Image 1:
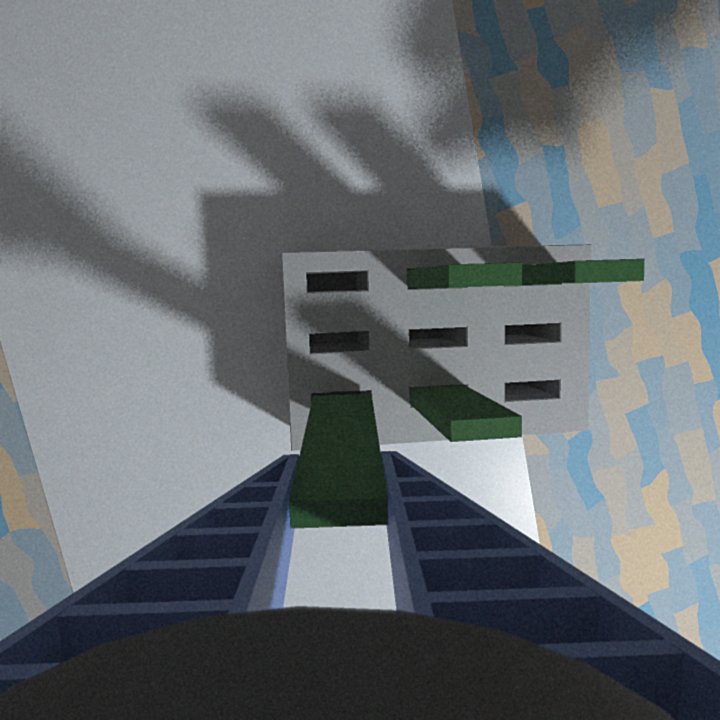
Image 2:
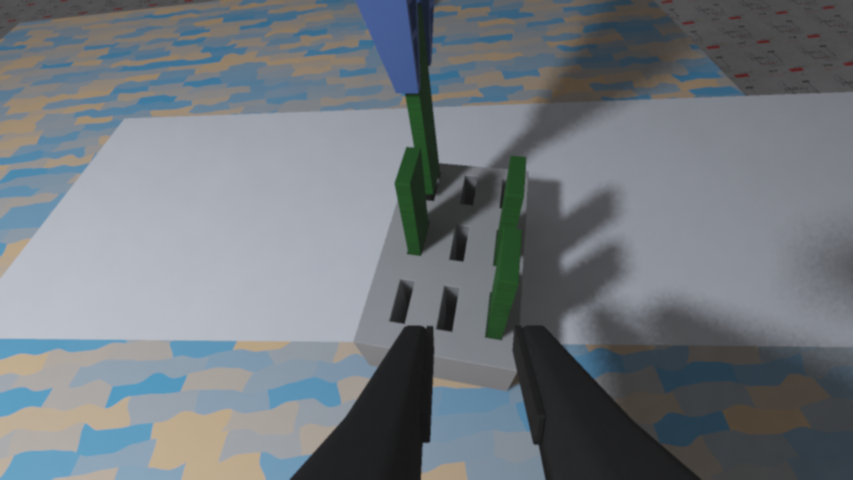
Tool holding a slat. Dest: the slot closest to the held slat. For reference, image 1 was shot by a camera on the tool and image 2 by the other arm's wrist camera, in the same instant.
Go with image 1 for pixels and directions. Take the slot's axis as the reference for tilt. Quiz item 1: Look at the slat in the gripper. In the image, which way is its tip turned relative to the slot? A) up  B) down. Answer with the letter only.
A
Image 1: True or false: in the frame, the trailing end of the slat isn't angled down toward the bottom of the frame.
False
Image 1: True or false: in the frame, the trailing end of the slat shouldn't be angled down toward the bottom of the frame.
True
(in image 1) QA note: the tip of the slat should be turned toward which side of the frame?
Left
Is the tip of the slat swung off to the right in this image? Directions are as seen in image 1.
Yes.
